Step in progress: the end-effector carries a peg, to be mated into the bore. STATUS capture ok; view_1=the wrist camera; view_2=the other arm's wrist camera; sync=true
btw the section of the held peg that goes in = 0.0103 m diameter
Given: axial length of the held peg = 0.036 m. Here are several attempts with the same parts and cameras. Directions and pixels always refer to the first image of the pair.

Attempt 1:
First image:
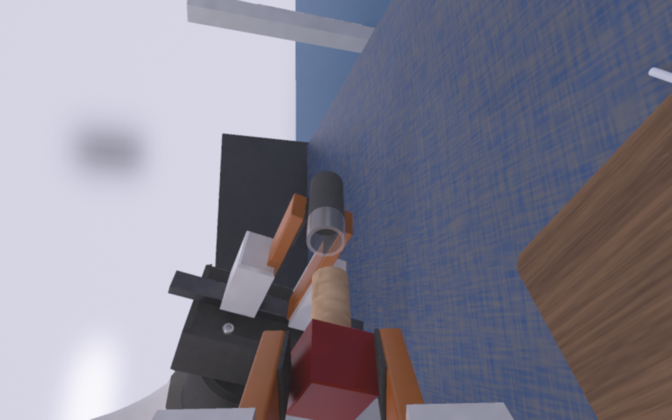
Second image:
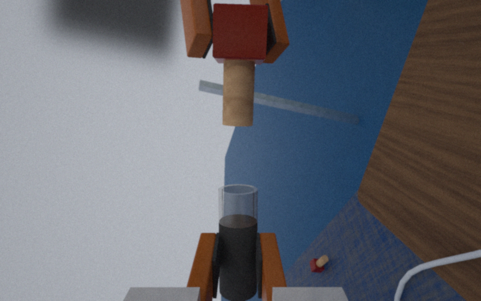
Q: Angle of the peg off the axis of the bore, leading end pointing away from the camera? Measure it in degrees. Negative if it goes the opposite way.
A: -4

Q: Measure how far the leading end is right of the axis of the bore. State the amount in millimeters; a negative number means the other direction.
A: 1.4

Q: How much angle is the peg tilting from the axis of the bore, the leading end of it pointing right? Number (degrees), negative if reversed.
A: 0

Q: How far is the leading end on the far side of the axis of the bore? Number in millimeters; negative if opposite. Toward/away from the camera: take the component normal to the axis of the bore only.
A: -3.9

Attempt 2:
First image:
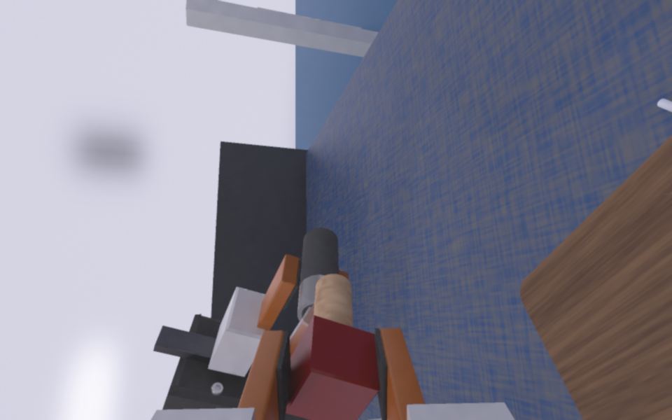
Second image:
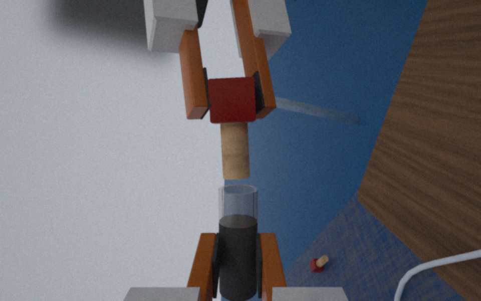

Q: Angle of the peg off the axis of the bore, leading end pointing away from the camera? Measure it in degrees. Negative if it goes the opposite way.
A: 4

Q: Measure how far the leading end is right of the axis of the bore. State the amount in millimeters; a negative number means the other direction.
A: 4.4

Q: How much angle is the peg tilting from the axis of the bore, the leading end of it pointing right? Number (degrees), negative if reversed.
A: 1

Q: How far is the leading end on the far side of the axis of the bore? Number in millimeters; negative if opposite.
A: -12.9

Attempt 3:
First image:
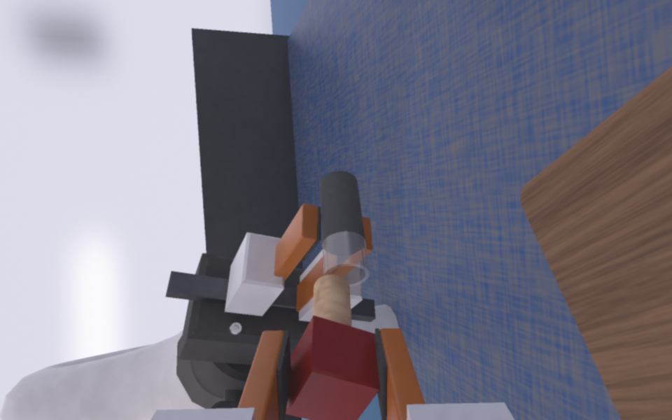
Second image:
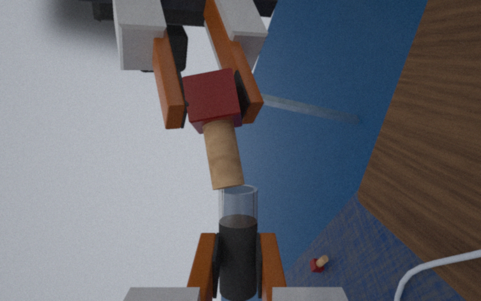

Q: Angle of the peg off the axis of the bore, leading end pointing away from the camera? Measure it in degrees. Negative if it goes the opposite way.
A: 20

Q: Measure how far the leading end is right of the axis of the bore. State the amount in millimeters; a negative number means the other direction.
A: -4.6

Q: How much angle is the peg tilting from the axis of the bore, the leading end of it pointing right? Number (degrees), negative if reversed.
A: 2

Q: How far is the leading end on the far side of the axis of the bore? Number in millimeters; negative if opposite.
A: 3.0

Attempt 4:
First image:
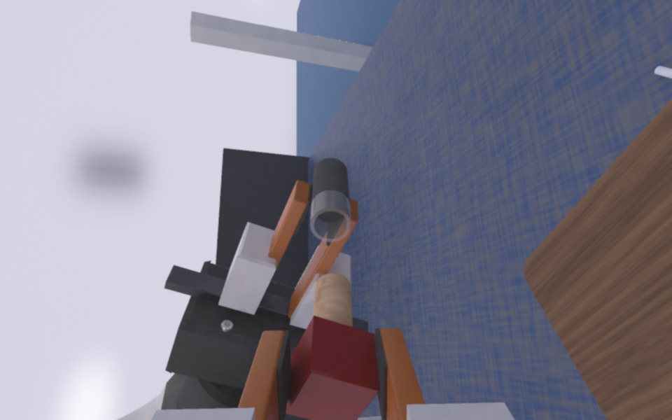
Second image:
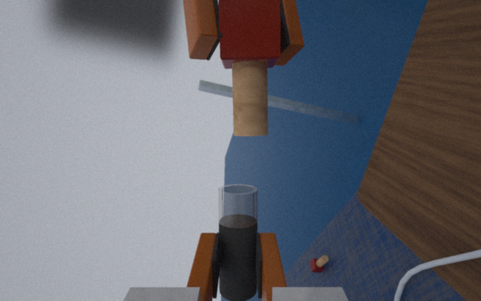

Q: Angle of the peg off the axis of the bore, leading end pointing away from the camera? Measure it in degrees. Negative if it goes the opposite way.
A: 1

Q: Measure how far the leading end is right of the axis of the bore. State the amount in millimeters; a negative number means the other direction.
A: 0.6

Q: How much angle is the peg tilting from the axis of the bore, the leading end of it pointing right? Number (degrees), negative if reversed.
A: 1

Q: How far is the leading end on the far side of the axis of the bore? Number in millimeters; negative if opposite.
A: 8.6

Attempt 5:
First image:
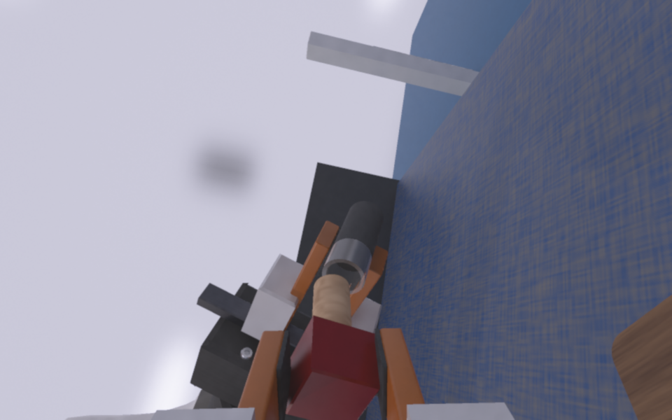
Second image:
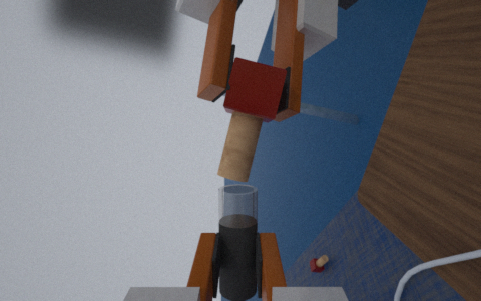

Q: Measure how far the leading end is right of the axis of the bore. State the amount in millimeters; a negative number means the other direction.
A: -2.0

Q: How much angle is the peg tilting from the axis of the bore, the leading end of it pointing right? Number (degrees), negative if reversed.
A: -15

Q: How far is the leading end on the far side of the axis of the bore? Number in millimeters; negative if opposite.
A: 1.8
